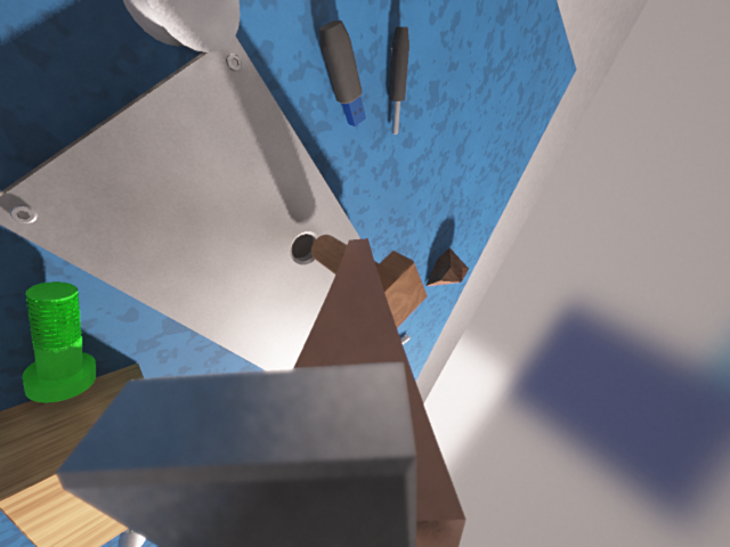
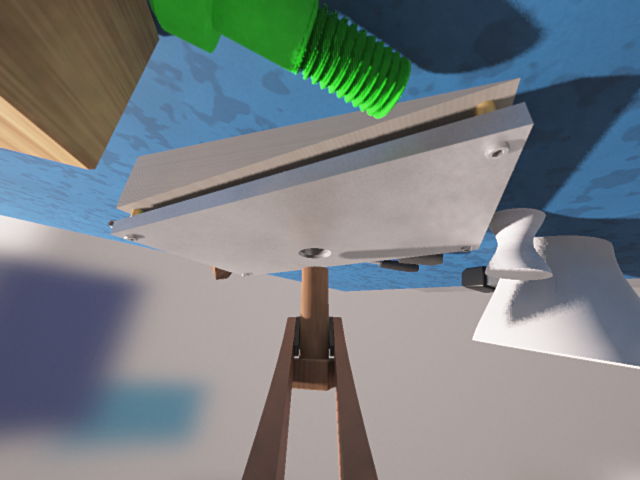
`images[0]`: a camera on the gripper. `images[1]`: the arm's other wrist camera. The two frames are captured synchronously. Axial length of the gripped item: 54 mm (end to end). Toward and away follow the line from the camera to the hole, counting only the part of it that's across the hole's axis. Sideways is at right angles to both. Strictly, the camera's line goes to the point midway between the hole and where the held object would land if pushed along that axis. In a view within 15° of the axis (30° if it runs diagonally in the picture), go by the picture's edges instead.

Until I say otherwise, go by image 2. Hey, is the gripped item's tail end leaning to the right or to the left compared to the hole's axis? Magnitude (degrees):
0°
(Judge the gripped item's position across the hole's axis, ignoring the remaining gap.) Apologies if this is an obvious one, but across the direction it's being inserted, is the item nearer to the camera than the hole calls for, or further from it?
further
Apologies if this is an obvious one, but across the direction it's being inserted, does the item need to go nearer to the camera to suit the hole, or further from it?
nearer
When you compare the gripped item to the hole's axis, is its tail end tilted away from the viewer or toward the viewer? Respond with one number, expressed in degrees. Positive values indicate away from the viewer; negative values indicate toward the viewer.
-1
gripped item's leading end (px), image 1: (324, 248)
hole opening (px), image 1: (306, 248)
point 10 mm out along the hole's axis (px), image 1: (316, 255)
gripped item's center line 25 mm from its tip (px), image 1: (354, 268)
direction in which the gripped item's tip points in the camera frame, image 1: [-0.60, -0.40, 0.69]
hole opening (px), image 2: (314, 253)
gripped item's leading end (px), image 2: (315, 269)
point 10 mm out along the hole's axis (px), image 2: (314, 272)
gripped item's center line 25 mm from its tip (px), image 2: (314, 319)
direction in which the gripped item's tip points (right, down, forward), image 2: [0.01, -0.92, 0.38]
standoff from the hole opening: 7 mm
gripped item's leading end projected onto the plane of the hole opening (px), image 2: (315, 257)
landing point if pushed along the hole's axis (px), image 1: (316, 243)
